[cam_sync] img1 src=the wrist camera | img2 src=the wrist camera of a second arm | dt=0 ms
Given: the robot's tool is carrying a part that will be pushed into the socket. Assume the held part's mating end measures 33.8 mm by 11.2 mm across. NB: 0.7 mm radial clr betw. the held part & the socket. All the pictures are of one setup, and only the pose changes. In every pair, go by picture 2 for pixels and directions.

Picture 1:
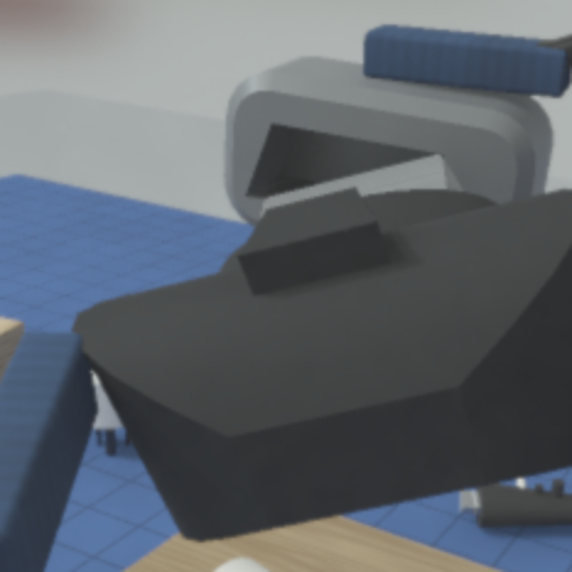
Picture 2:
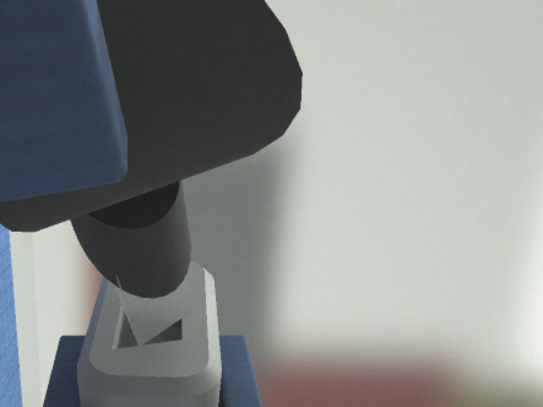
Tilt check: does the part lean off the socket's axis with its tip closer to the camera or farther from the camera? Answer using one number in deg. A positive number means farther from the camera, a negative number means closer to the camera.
18
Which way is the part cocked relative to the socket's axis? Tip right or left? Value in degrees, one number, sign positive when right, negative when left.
10
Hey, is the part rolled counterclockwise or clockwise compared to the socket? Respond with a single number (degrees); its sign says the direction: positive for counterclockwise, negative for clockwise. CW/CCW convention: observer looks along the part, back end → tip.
20
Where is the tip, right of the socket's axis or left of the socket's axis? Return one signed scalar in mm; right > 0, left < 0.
-2
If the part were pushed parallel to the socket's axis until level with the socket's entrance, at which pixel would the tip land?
(142, 311)

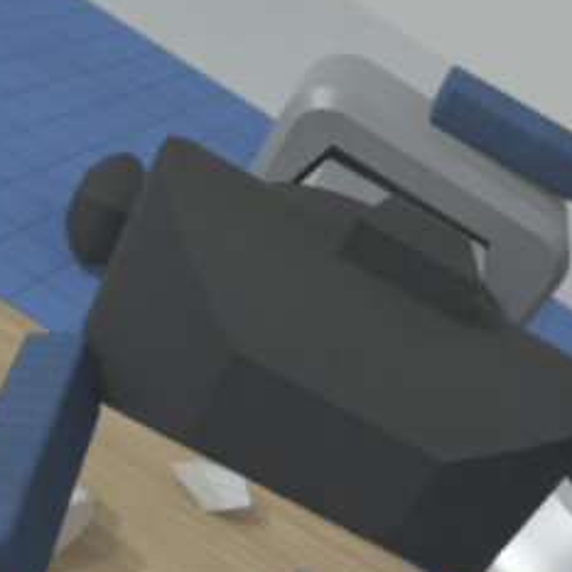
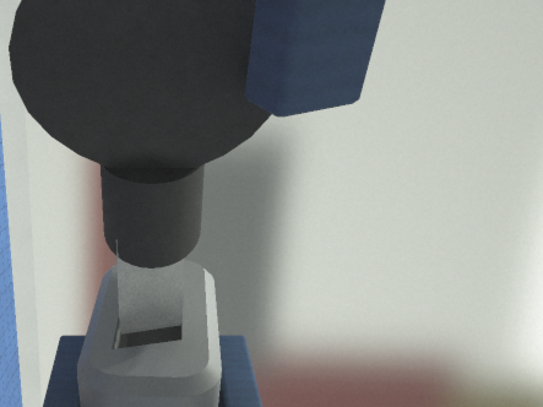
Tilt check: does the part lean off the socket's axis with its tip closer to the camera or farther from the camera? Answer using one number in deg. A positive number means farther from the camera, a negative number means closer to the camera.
-2
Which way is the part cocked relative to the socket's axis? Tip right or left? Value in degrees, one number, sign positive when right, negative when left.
0
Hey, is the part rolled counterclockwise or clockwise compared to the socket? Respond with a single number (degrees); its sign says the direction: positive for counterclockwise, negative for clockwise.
3
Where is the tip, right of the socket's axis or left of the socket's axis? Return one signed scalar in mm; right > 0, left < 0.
0
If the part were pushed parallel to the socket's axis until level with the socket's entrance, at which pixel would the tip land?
(152, 301)

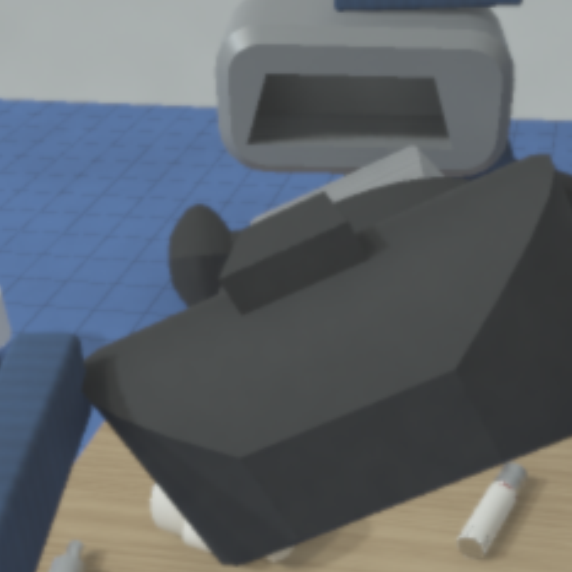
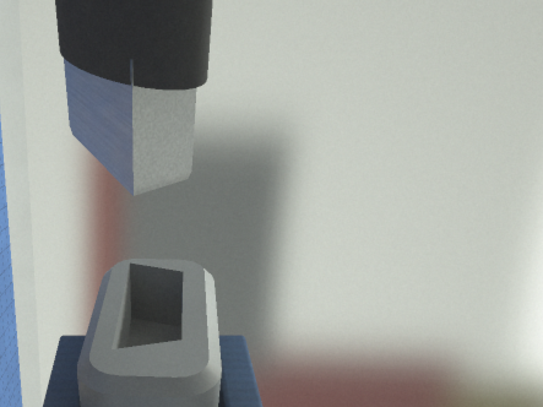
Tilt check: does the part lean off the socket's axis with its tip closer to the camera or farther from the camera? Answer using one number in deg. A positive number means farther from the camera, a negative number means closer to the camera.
3
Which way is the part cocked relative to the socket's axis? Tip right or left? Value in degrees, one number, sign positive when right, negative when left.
0
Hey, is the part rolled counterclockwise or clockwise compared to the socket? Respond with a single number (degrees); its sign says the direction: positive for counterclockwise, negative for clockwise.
26
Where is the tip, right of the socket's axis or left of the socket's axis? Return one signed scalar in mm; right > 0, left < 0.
-4
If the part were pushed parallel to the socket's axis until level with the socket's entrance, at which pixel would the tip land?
(132, 301)

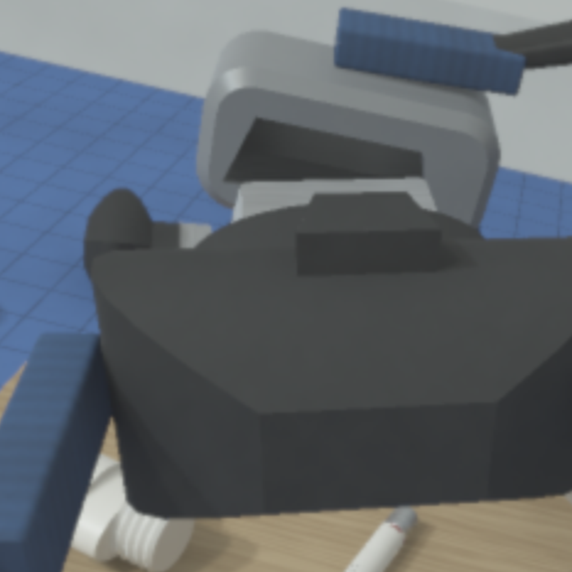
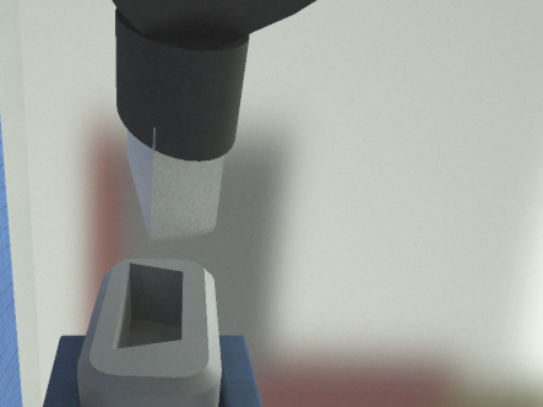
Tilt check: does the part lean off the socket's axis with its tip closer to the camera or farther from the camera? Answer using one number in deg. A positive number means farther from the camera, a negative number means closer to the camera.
6
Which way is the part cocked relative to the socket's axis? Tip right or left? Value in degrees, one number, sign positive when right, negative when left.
-2
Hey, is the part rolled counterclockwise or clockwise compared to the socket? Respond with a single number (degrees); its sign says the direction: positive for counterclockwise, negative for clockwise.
11
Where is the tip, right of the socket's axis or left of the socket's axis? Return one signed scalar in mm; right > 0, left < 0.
3
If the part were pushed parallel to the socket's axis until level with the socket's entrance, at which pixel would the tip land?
(166, 302)

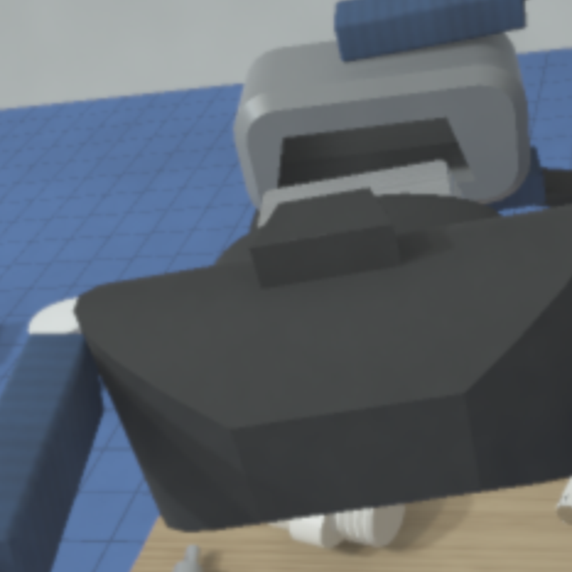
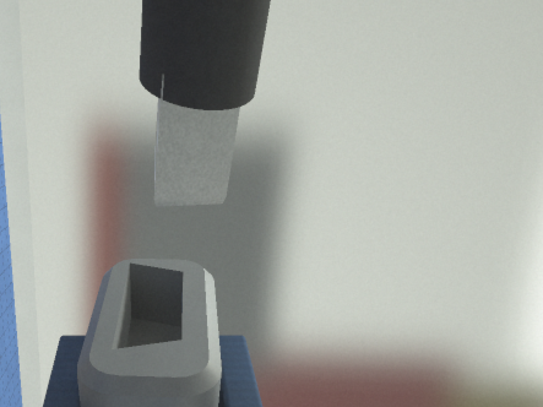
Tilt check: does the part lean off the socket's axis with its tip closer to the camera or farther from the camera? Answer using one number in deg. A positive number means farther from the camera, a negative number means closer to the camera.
1
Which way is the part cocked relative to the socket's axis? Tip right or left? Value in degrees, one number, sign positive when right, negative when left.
-4
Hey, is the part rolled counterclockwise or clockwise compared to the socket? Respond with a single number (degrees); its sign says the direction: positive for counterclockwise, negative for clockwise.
3
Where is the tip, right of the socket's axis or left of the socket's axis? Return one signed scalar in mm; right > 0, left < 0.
6
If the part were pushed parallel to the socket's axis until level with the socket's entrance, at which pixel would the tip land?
(181, 302)

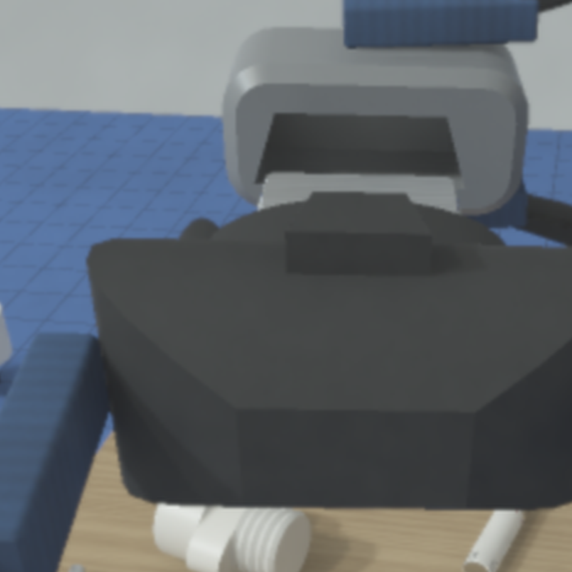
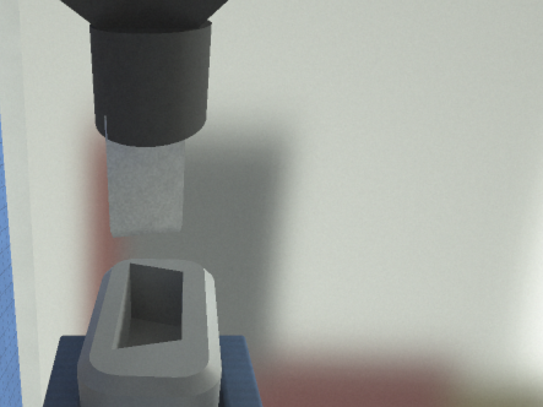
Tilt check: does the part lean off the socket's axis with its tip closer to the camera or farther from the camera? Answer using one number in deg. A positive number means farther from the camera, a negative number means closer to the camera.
0
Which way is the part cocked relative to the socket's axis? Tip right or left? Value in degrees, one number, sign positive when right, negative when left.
0
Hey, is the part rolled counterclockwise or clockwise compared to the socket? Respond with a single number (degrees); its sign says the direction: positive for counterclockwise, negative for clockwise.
0
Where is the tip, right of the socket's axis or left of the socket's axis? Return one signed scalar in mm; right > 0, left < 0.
0
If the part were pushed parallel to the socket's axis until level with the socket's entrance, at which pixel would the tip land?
(152, 301)
